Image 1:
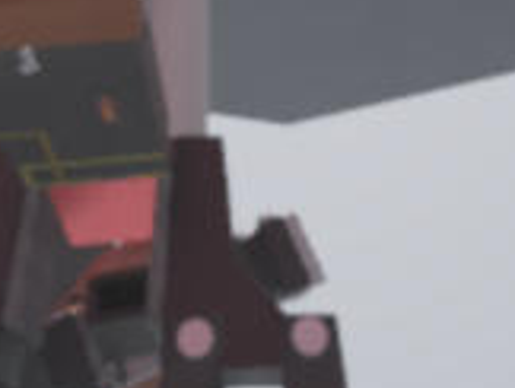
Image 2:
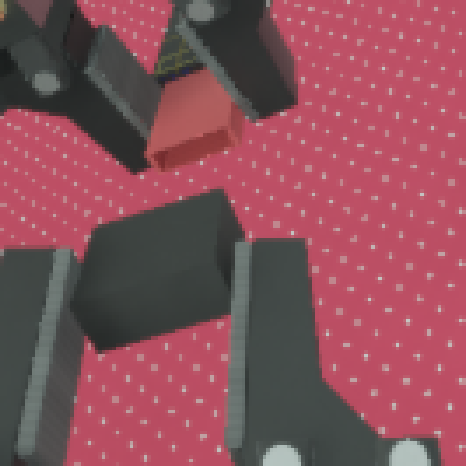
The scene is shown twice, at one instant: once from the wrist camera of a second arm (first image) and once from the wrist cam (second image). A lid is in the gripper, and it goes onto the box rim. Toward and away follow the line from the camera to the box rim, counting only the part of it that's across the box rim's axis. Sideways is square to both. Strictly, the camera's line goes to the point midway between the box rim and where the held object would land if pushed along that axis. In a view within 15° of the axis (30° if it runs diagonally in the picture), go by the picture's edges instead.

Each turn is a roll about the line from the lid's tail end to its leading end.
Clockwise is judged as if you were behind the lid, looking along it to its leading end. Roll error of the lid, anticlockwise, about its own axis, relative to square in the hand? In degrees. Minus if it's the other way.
17

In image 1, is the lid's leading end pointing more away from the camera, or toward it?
Toward

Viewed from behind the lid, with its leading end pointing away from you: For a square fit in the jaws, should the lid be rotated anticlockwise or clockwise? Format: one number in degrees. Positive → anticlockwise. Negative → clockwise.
-17

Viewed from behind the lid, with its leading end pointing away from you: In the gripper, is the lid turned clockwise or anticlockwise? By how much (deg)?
Anticlockwise, 17 degrees
